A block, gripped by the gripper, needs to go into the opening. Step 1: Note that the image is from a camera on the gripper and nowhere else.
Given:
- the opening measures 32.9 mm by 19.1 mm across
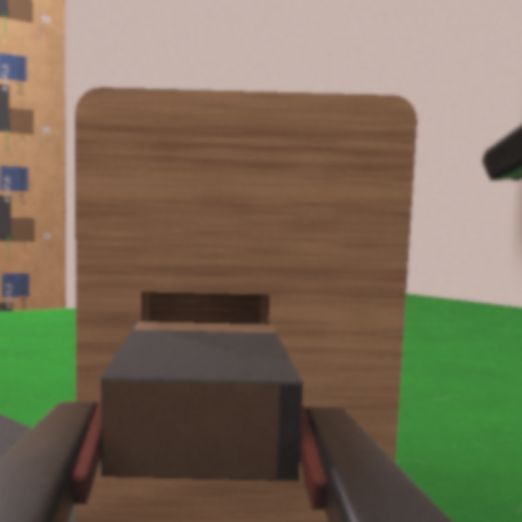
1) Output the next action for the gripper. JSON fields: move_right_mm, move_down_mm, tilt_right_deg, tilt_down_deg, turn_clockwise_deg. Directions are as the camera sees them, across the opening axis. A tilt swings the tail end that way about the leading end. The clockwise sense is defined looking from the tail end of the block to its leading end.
{"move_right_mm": 0.1, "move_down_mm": -0.3, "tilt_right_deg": 0, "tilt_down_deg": 0, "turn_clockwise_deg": 0}
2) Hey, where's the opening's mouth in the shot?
[204, 330]
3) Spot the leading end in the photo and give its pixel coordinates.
[203, 357]
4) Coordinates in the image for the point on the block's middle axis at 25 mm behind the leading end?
[202, 382]
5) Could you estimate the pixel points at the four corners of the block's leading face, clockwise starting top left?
[137, 321], [271, 324], [269, 392], [136, 388]
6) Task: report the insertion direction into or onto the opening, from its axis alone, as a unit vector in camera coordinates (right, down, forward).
[-0.01, -0.16, 0.99]
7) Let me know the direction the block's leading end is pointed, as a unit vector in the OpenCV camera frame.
[0.00, -0.16, 0.99]
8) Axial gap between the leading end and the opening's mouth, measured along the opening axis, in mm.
Hard to tell when looking along the axis: about 23 to 44 mm. A side view would settle it.
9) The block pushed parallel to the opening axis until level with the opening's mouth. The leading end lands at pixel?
[204, 331]
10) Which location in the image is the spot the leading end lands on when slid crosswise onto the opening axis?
[204, 355]
